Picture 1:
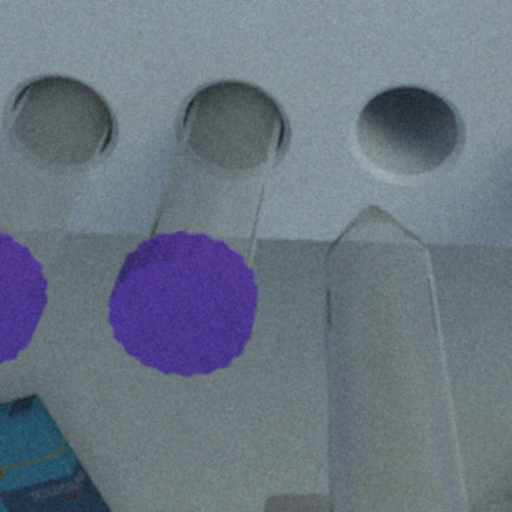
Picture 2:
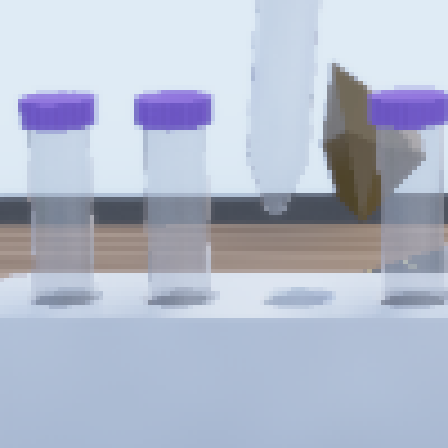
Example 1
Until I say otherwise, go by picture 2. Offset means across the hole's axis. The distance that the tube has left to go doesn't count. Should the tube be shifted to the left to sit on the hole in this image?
No
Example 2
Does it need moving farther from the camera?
Yes.
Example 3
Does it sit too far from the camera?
No.
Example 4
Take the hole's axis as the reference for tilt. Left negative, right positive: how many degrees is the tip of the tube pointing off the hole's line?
-5°
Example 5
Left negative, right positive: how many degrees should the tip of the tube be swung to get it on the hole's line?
5°
